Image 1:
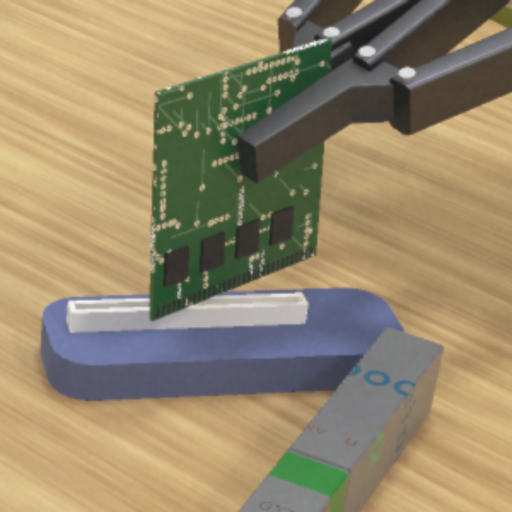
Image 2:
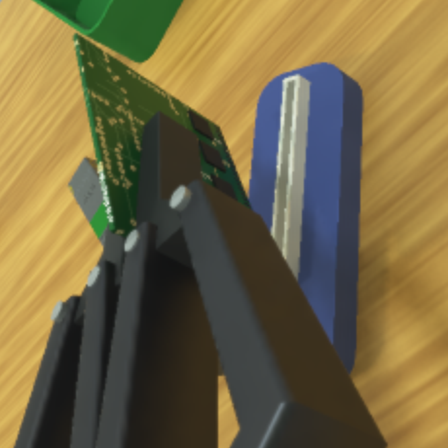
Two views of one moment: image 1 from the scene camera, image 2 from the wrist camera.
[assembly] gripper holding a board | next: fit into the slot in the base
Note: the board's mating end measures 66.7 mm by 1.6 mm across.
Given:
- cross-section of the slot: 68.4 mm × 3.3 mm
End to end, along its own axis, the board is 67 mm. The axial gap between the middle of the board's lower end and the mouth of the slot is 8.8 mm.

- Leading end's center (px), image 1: x=235, y=287
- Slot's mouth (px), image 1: x=189, y=302
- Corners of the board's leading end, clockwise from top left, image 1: x=152, y=318, x=309, y=255, x=313, y=257, x=156, y=320
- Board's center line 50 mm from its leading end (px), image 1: x=243, y=124
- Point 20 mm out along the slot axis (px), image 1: x=196, y=242
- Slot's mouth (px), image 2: x=283, y=173
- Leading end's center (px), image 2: x=247, y=201
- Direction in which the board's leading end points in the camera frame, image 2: [0.65, 0.37, 0.66]
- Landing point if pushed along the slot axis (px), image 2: x=264, y=208
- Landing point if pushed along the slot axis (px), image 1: x=231, y=312
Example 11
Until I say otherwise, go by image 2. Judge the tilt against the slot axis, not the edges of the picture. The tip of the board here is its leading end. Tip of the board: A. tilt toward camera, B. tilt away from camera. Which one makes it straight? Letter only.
A
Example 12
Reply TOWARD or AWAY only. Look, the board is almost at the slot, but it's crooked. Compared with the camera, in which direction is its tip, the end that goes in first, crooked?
AWAY
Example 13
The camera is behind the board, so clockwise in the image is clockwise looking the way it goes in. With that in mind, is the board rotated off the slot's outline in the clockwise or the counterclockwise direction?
It's rotated off in the counterclockwise direction.
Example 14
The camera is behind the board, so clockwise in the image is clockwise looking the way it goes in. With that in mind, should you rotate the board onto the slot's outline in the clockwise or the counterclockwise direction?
Rotate it in the clockwise direction.
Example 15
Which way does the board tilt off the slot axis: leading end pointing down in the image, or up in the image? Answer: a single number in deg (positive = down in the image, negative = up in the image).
5
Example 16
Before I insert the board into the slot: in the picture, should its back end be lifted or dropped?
Dropped
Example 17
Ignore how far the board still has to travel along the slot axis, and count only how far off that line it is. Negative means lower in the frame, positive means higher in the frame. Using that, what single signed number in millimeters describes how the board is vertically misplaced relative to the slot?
-13.1 mm
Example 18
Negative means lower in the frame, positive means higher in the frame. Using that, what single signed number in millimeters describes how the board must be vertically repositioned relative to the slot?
+13.1 mm
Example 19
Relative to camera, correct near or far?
Near
